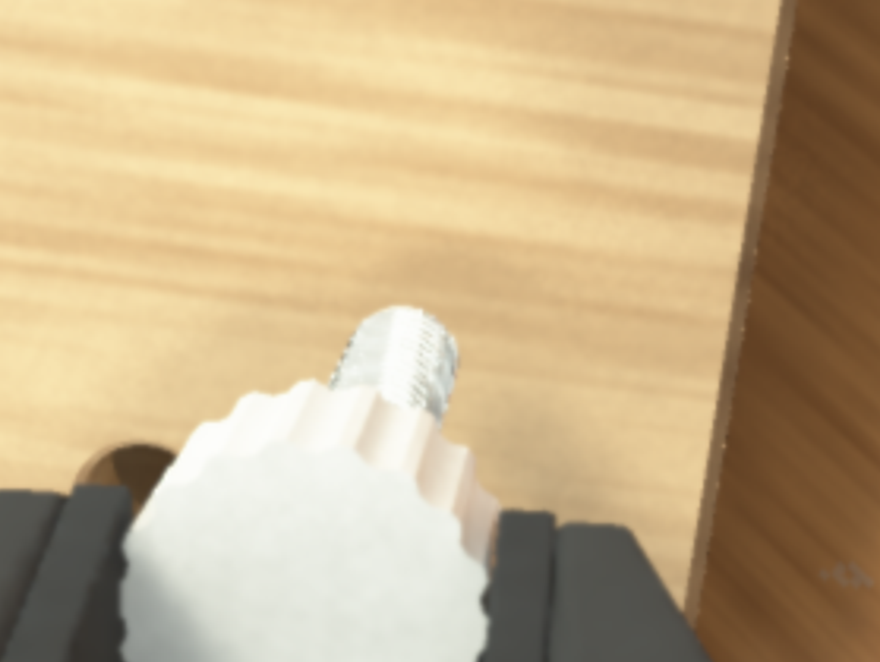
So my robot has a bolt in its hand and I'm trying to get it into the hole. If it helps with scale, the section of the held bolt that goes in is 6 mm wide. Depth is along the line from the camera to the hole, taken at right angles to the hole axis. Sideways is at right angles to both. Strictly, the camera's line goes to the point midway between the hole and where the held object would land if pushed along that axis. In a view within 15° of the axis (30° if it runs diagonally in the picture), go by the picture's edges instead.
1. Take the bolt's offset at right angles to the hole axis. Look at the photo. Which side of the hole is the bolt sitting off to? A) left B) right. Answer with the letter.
B
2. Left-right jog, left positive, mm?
8.7 mm
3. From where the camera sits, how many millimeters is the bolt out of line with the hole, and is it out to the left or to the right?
8.7 mm, to the right
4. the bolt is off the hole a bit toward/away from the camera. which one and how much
toward, 17.6 mm
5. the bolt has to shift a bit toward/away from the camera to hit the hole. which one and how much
away, 17.6 mm
